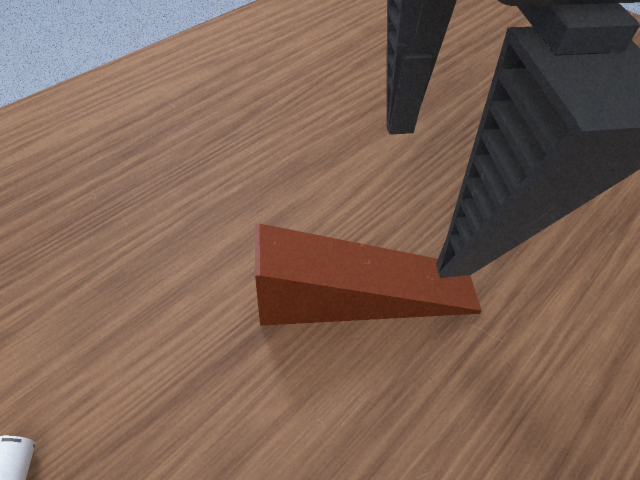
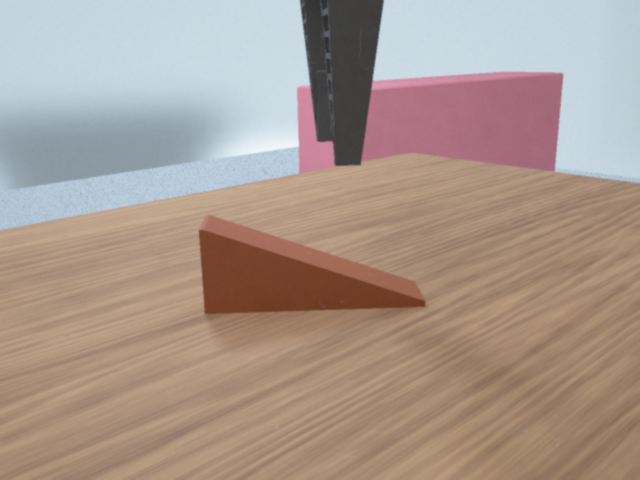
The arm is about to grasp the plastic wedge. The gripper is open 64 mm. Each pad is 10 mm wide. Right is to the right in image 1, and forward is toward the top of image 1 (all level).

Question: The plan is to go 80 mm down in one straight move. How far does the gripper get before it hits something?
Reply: About 73 mm
